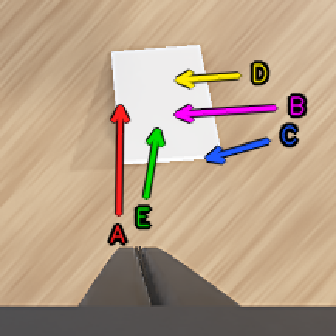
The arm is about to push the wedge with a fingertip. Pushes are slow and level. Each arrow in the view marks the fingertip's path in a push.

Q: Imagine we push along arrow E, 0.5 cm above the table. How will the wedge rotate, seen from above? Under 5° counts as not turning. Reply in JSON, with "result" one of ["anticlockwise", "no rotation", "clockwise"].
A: {"result": "no rotation"}

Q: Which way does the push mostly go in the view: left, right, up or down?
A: up

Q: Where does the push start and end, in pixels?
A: From (146, 196) to (157, 130)
